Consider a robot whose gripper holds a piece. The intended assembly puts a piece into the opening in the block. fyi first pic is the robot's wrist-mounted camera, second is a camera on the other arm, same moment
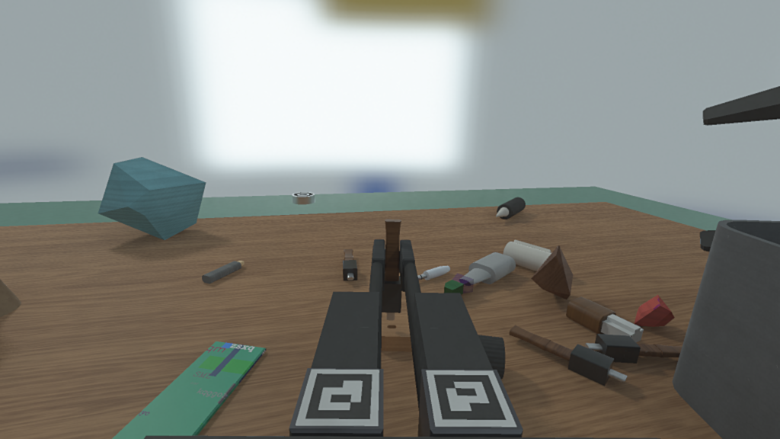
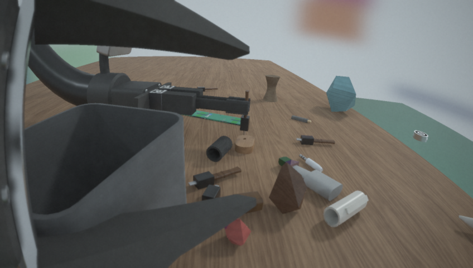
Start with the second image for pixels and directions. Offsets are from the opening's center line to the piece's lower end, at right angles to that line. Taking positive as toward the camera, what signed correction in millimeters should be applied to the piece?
+1.0 mm
